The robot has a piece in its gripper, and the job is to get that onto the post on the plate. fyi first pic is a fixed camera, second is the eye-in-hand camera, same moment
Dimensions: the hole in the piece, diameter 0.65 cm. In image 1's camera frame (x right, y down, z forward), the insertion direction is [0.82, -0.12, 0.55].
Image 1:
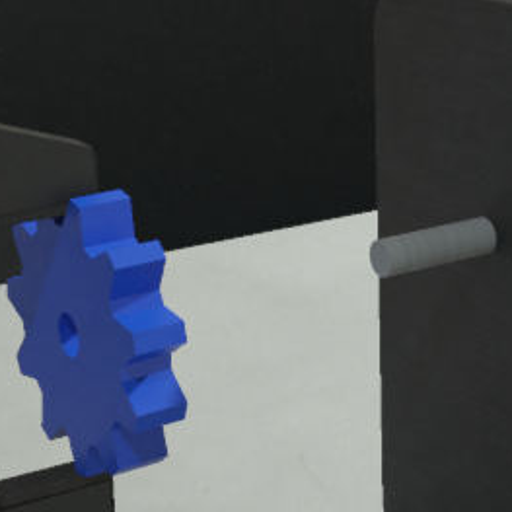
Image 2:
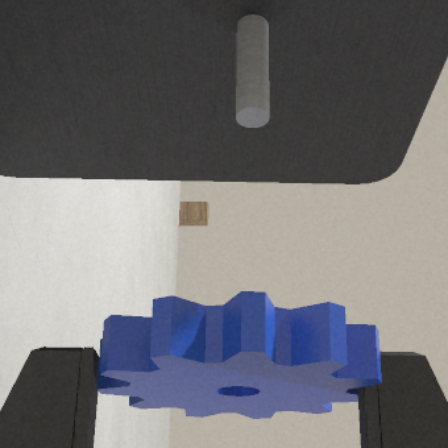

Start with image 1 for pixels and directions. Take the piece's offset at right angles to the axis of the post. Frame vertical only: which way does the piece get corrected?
Toward the top
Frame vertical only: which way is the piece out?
Toward the bottom
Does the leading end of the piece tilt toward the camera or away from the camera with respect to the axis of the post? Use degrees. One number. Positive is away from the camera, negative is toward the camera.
1.6
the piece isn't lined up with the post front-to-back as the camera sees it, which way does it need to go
forward, toward the camera
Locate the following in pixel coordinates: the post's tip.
(379, 258)
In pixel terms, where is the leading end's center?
(117, 322)
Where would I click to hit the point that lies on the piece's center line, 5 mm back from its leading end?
(86, 330)
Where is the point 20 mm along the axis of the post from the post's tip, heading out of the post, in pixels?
(267, 284)
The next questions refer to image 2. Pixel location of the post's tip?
(252, 117)
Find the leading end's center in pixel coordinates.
(238, 340)
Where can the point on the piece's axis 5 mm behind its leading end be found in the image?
(238, 373)
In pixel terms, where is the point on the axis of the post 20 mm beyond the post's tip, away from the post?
(252, 218)
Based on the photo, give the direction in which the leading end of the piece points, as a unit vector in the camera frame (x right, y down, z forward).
[0.01, -0.95, 0.33]
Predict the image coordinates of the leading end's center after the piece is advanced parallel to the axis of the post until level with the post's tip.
(240, 104)
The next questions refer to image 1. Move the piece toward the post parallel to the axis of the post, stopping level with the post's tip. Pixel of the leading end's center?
(366, 266)
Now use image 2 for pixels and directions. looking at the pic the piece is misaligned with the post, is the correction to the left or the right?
to the right
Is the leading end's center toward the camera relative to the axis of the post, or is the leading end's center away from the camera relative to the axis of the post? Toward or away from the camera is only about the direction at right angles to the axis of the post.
Toward
